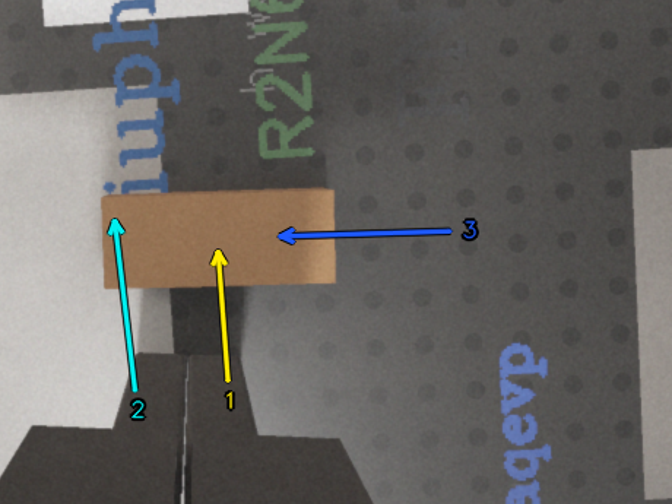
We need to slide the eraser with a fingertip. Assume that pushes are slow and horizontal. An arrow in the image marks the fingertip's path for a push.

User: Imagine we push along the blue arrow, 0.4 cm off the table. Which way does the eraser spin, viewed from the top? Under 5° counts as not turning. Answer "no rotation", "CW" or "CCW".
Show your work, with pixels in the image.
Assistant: The push goes from (449, 231) to (280, 236).
In the image, it goes mostly left.
The center of mass is at (217, 236).
The push's line passes through the center of mass.
Pushing left, through the center of mass, slides it with almost no turn.
Answer: no rotation
